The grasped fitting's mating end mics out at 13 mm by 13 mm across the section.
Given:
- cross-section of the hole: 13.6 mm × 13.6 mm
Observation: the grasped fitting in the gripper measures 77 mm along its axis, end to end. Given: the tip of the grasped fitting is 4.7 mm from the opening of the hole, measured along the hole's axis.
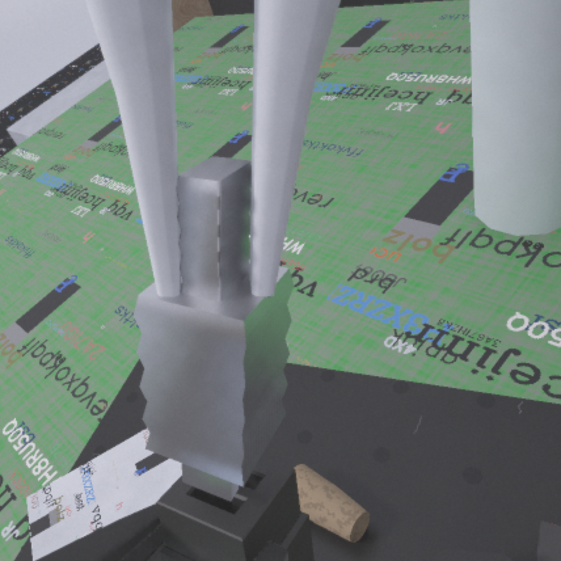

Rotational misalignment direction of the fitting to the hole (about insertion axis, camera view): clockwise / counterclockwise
counterclockwise

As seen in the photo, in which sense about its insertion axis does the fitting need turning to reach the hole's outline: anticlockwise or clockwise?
clockwise

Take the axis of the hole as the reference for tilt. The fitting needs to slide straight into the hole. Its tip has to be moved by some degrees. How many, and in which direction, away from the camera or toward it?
6 degrees, toward the camera.

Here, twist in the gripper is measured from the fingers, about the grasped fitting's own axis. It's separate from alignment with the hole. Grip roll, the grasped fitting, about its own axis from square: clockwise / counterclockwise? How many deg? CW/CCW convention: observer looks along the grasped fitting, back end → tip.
27 degrees clockwise

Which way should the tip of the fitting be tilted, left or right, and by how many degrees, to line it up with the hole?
Right, 7 degrees

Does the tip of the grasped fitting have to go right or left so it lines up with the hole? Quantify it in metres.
0.001 m right

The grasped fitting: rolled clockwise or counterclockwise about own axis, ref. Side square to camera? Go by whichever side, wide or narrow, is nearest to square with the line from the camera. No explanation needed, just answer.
Clockwise

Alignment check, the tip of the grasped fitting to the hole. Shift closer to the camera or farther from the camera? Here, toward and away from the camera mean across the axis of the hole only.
Farther

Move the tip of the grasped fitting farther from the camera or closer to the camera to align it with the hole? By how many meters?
0.001 m farther

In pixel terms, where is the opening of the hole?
x=225, y=484

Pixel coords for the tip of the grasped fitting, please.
x=218, y=474

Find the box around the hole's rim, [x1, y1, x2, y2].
[192, 460, 259, 511]

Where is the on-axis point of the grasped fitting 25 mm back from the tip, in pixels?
x=217, y=393

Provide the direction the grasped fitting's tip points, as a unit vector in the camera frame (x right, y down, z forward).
[0.03, 0.89, 0.46]

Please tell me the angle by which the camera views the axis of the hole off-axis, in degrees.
48

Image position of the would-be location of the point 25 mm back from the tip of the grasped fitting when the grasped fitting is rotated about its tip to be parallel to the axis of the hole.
x=202, y=389

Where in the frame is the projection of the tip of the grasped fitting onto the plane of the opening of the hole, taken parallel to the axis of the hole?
x=221, y=489
